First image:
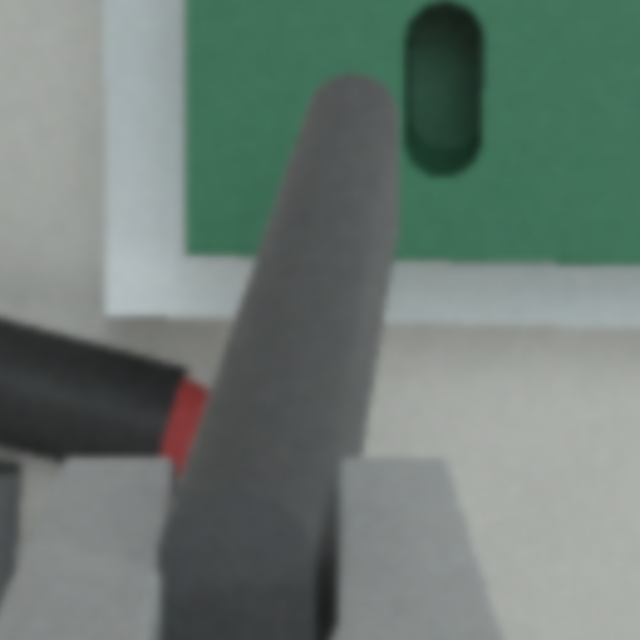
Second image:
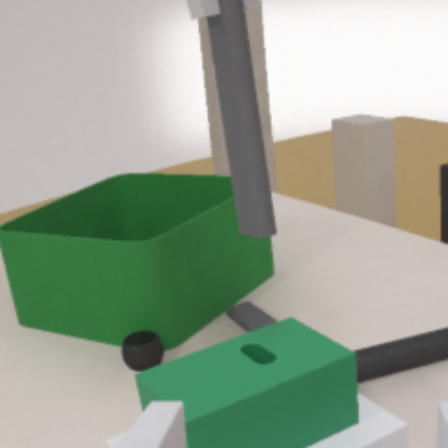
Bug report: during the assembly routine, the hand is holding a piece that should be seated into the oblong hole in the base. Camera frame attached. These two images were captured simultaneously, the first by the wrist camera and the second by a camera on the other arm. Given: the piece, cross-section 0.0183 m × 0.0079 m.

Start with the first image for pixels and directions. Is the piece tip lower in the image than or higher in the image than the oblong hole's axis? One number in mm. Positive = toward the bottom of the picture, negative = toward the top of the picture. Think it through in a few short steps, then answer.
Leading end at (352, 176), oblong hole at (443, 89)
Gap along the axis ≈ 44.8 mm
Pushed straight in, it lands at (380, 108)
Its miss has a component of 19.2 px toward the bottom of the picture
Scale that way ≈ 9.53 px/mm
Offset = 19.2 / 9.53 = 2.0 mm
So: 2.0

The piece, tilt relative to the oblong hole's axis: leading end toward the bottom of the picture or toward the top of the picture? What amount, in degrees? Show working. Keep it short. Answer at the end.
Leading end at (352, 176)
50 mm back along its center line: (306, 369)
If it were straight, that would be at (304, 295)
The difference has a component of 74.7 px toward the bottom of the picture
At about 14.56 px/mm, that's 74.7 / 14.56 = 5.1 mm
Its tail end leans asin(5.1 / 50) = 6° that way, so its leading end points toward the top of the picture
So: Up, 6°

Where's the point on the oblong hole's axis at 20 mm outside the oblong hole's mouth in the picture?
(437, 115)

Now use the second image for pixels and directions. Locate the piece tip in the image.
(258, 232)

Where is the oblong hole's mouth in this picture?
(258, 353)

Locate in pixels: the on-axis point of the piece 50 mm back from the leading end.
(236, 91)

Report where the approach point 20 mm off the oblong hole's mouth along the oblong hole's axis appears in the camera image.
(252, 304)

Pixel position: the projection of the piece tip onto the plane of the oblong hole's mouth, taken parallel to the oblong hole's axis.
(270, 346)
